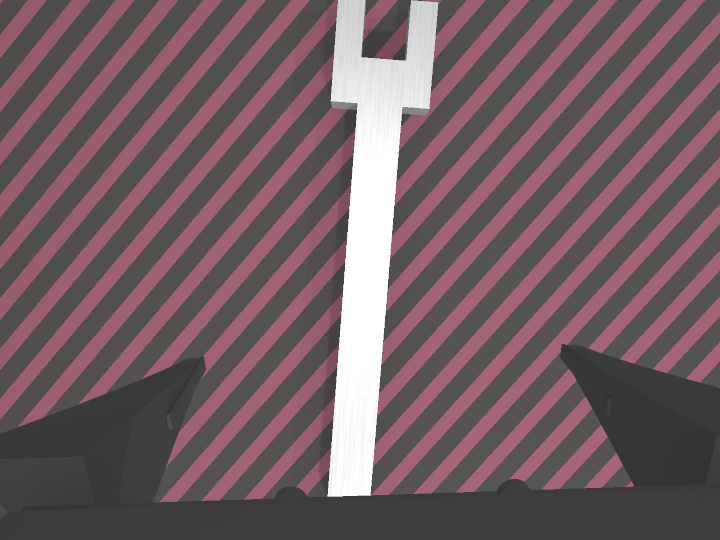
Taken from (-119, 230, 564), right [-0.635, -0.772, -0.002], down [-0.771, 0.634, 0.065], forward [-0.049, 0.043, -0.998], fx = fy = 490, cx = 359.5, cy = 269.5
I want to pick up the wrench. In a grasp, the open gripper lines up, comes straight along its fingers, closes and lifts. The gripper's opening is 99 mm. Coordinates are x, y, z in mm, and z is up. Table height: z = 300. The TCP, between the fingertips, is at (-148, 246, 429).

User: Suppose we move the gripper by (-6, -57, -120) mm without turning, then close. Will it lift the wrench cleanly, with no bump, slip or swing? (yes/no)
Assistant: no

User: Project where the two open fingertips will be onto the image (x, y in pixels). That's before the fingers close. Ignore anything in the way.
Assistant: (370, 244) and (560, 237)
